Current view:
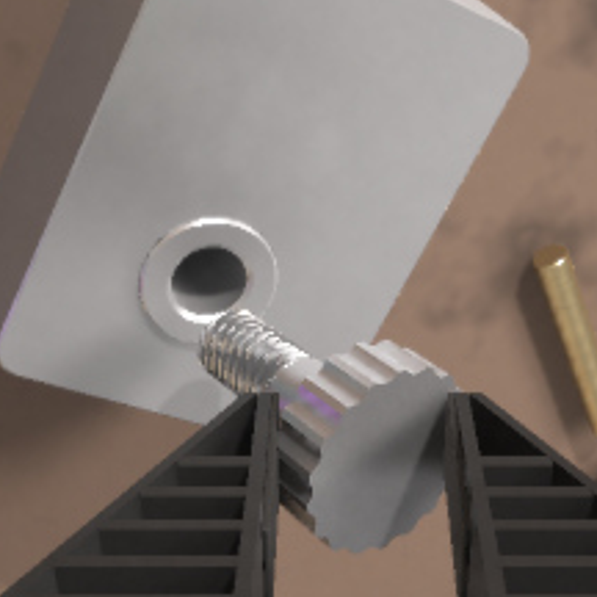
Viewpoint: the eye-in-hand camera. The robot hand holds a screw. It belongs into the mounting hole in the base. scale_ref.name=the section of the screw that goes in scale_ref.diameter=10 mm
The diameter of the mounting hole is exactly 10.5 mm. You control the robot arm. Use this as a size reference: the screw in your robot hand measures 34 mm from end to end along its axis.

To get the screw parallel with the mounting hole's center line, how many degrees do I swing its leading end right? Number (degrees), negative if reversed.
+20
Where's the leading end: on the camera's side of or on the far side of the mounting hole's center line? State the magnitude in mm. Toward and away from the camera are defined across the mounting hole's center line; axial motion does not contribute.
4 mm to the far side
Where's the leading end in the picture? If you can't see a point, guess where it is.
(227, 341)
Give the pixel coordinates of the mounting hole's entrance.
(210, 284)
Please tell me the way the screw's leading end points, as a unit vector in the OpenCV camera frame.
[-0.61, -0.42, 0.67]
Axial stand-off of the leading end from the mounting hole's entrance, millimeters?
9 mm
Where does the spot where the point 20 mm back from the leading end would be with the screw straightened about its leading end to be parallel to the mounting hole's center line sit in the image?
(264, 425)
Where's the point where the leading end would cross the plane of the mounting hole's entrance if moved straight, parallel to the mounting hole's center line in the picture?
(213, 309)
